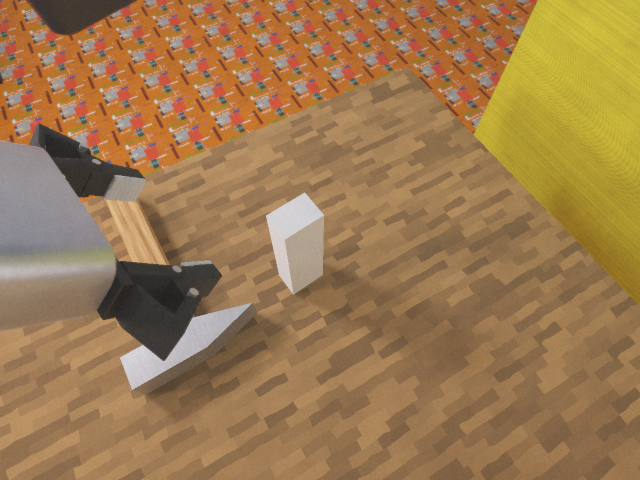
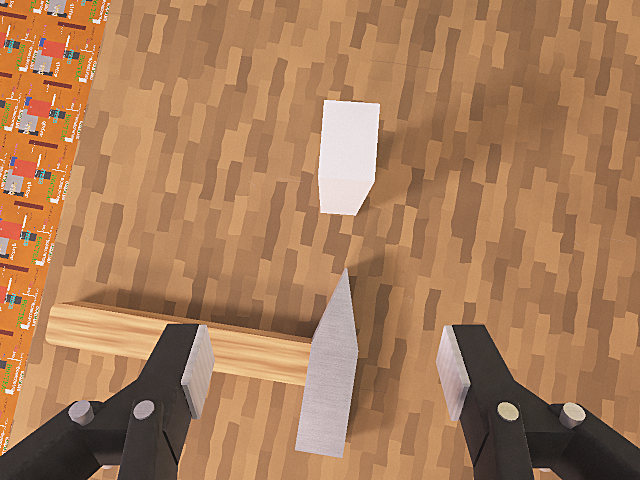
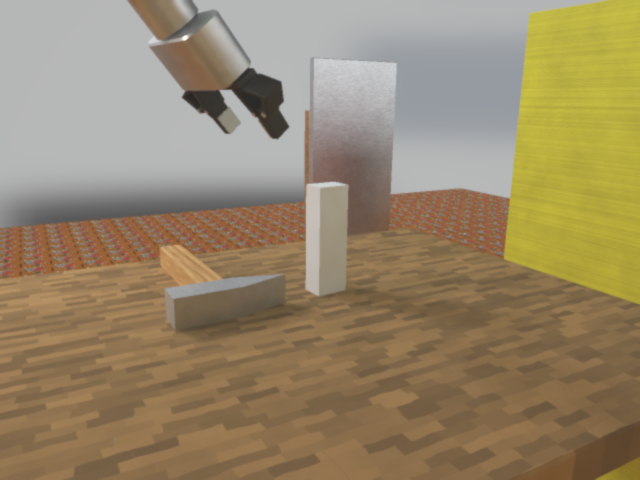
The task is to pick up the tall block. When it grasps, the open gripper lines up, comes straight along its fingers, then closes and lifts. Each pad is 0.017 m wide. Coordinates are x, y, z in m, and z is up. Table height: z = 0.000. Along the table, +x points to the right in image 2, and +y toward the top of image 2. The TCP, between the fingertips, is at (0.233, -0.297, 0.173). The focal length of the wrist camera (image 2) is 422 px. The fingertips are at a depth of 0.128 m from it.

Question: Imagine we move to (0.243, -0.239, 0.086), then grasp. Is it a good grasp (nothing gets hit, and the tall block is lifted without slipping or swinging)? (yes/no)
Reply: no

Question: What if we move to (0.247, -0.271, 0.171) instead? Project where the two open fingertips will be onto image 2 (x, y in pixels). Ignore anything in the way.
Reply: (260, 256) and (482, 256)

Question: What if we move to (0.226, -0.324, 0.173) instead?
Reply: (187, 434) and (418, 435)

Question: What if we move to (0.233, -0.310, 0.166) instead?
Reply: (216, 381) and (434, 382)

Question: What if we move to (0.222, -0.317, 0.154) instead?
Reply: (191, 392) and (391, 393)
